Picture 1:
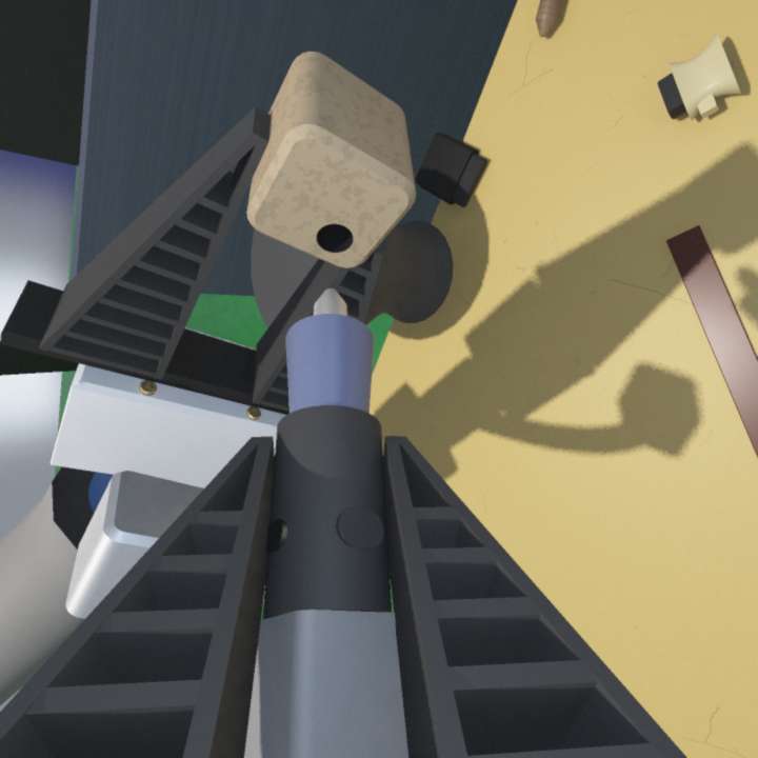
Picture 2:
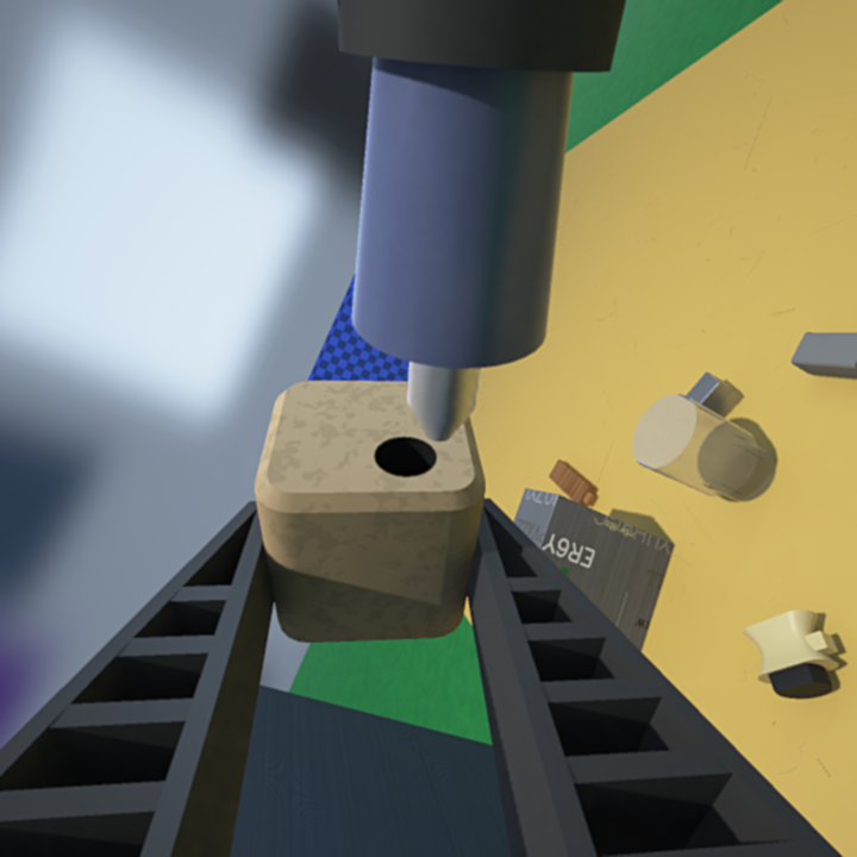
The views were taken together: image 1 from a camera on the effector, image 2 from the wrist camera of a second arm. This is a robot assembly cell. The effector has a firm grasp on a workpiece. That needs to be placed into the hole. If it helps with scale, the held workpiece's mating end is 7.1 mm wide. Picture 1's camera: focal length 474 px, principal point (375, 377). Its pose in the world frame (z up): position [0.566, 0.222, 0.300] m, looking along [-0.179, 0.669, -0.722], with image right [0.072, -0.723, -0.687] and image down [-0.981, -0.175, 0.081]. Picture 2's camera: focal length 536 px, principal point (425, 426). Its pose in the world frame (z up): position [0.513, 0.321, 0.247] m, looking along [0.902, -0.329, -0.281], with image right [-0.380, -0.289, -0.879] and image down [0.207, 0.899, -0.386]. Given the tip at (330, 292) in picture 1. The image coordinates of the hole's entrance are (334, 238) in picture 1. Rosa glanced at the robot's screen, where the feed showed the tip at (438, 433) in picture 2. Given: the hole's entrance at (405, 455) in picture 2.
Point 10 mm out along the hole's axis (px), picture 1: (334, 271)
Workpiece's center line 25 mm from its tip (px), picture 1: (330, 389)
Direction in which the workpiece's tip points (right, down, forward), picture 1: [-0.04, -0.84, 0.54]
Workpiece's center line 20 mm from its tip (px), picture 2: (455, 251)
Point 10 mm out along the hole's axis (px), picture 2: (408, 390)
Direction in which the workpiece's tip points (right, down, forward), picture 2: [-0.06, 0.80, 0.60]
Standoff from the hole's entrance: 9.0 mm
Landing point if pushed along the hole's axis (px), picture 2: (432, 493)
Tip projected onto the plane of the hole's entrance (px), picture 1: (331, 263)
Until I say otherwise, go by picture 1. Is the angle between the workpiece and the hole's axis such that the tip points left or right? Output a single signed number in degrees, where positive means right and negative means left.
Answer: 0
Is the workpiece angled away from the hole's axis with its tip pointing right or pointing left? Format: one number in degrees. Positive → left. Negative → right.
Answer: 0
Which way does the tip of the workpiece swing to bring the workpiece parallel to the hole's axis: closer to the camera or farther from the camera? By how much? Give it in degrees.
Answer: 0°
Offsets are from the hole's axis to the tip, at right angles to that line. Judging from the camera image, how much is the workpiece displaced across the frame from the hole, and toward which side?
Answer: 0.8 mm toward the left
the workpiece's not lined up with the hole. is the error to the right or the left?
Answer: to the left
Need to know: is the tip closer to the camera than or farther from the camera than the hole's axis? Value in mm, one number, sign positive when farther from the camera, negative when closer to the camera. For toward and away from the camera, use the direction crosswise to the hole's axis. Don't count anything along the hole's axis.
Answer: +7.5
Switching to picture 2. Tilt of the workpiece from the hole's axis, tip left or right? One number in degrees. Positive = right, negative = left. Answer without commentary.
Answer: 0
